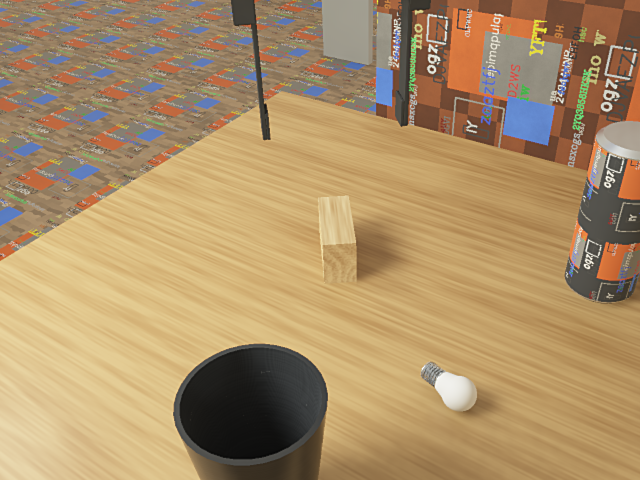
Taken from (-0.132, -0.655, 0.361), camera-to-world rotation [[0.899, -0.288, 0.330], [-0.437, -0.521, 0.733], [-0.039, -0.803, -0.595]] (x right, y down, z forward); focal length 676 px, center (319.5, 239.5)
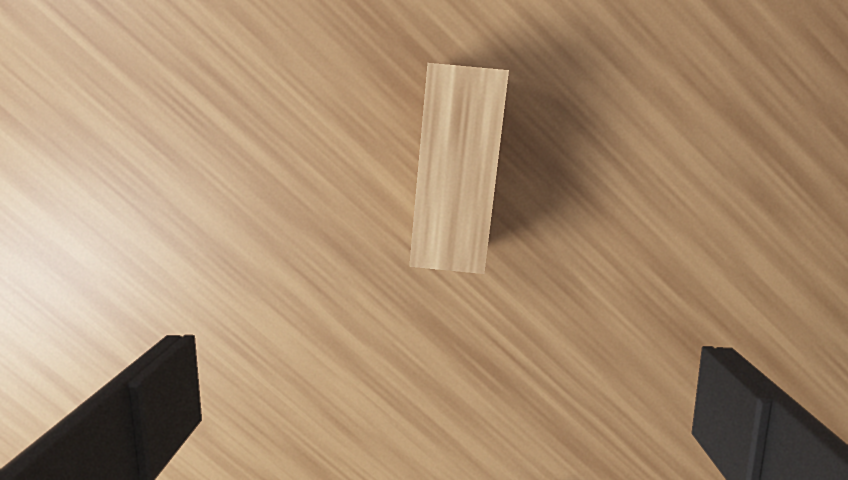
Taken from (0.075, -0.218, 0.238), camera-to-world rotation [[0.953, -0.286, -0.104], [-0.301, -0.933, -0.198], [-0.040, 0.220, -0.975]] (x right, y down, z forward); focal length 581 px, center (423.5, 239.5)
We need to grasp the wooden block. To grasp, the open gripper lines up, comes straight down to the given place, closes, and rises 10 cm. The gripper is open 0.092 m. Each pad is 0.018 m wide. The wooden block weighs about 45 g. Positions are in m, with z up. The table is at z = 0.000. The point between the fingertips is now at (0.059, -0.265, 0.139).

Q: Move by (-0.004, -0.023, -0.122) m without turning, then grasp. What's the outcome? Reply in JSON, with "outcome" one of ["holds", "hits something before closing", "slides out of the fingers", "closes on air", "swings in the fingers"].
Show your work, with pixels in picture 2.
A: Open fingertips: (338, 294) and (568, 299)
Their height above the table: 0.017 m
Way in: clear.
Between the pads: nothing. They close 0.008 m to the side of it.
Answer: {"outcome": "closes on air"}

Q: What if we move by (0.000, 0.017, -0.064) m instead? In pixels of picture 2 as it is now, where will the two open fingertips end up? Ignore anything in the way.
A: (269, 224) and (588, 229)

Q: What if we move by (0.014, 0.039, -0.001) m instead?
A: (190, 159) and (727, 164)
